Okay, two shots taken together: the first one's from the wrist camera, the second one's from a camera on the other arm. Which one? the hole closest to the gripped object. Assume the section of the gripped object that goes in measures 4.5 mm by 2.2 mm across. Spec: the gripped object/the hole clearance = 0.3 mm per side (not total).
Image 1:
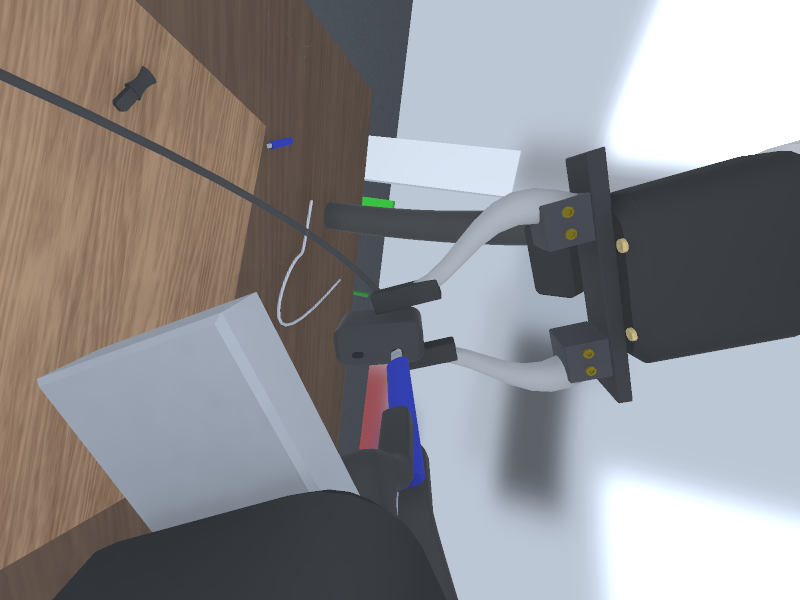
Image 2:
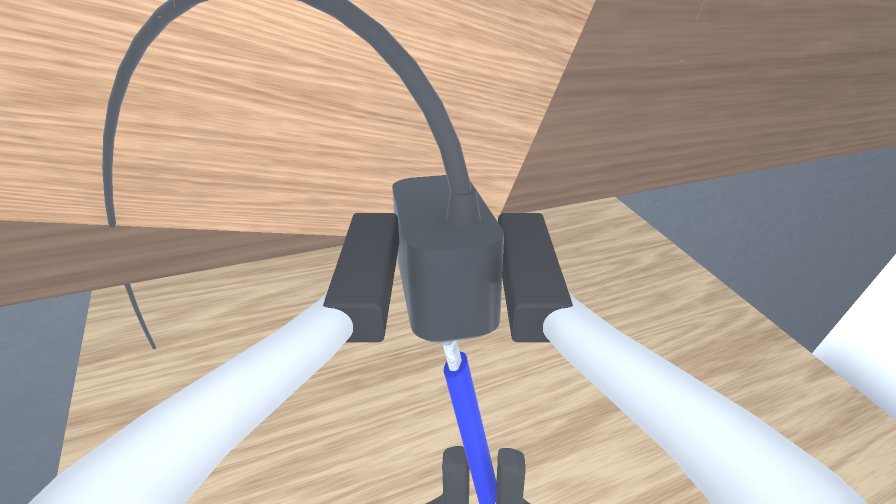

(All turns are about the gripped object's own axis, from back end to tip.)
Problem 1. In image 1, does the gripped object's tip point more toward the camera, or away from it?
away

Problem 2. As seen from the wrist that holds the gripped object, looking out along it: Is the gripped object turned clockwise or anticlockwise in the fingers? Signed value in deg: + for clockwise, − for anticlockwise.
-13

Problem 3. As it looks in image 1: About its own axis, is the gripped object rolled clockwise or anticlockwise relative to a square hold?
anticlockwise

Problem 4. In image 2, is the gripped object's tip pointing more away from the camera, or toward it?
toward
